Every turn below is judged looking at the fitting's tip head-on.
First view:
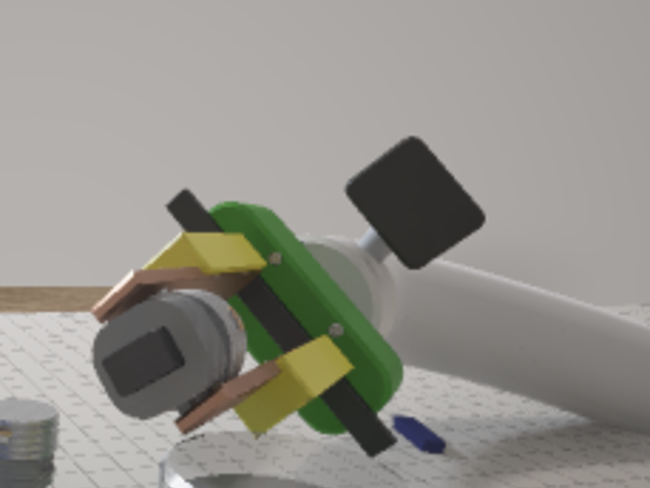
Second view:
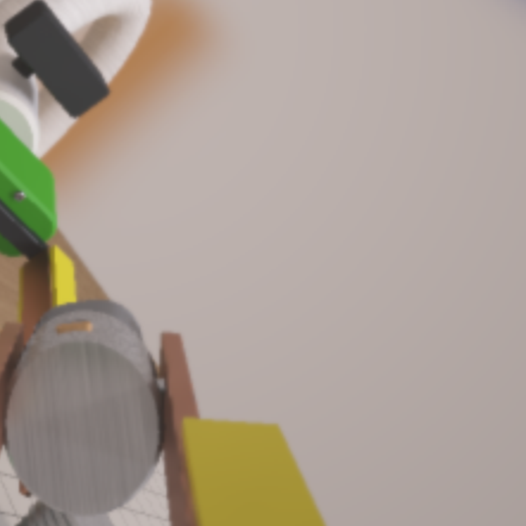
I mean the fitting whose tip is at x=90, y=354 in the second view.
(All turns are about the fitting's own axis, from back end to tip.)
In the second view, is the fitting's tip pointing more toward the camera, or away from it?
Away
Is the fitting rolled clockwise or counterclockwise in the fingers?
Clockwise
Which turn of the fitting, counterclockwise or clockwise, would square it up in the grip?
Counterclockwise
